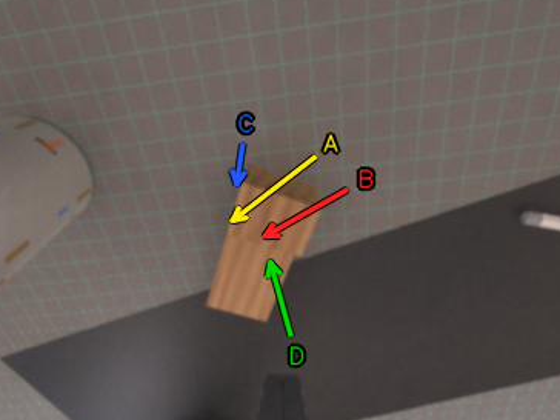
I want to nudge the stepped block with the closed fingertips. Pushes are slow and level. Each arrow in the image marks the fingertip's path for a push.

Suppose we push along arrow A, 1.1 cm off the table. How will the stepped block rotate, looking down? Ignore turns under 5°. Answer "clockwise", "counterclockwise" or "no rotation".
counterclockwise
